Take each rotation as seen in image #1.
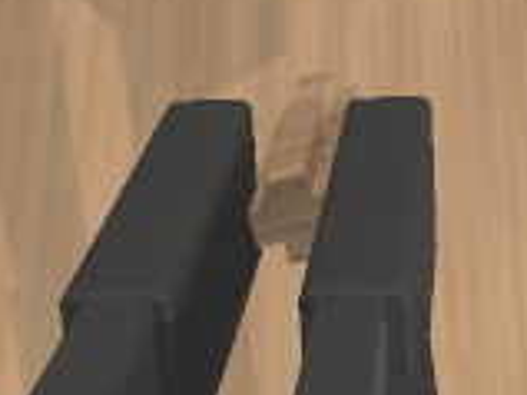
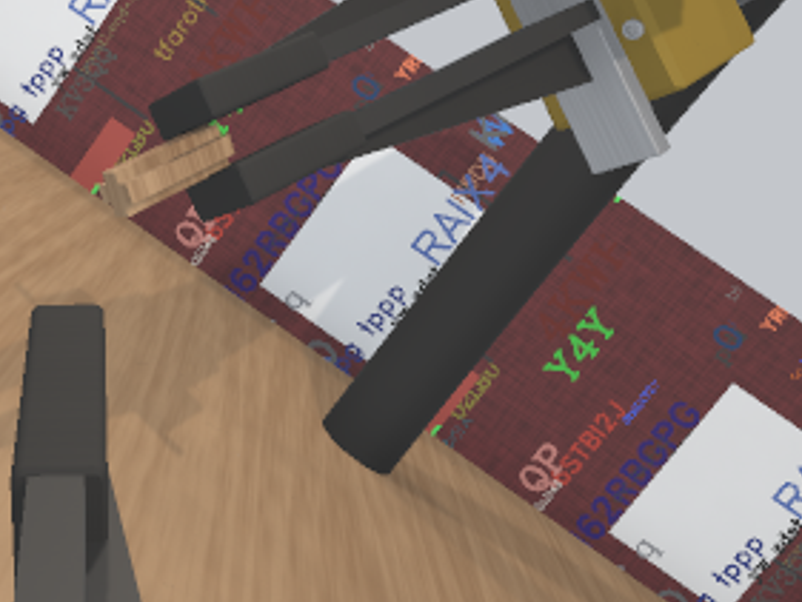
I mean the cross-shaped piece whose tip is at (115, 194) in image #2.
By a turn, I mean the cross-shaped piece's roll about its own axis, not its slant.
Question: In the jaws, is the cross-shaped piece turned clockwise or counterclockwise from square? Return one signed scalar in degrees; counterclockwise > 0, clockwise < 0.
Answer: 14

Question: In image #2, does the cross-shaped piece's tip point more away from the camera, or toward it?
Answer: toward
